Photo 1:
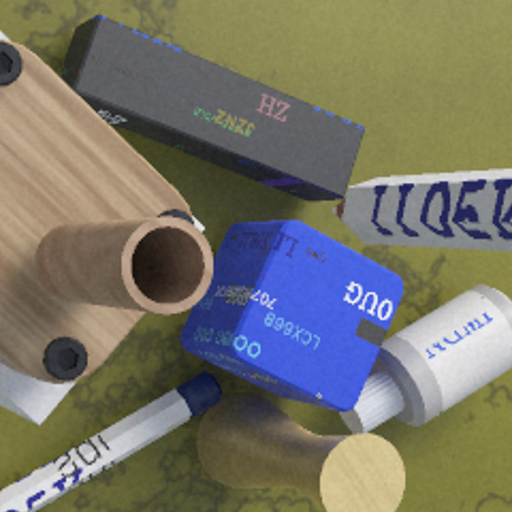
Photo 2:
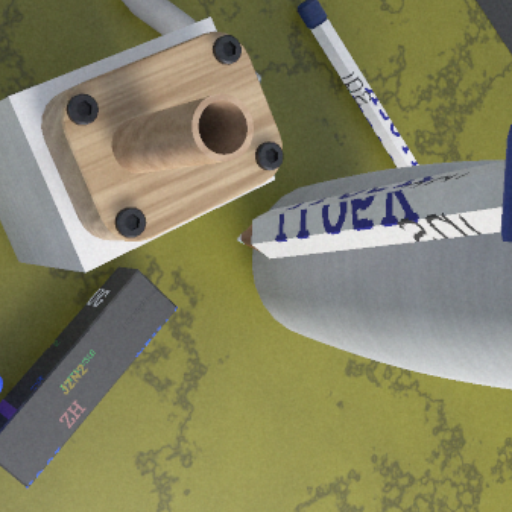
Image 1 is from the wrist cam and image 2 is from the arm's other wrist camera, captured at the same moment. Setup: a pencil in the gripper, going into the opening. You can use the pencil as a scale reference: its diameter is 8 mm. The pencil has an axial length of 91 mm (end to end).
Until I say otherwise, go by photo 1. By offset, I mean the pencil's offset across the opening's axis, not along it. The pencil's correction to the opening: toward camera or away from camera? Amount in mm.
Toward camera, 19.1 mm.
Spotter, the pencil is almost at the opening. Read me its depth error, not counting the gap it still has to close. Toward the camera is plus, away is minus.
-19.1 mm
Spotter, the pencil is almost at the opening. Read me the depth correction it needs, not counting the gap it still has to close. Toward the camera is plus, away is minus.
+19.1 mm
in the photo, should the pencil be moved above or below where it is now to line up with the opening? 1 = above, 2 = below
2
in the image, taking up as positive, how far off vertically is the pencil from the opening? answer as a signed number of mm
+6.5 mm
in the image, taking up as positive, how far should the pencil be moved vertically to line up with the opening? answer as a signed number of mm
-6.5 mm
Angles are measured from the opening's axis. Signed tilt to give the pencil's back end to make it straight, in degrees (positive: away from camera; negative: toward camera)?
+5°
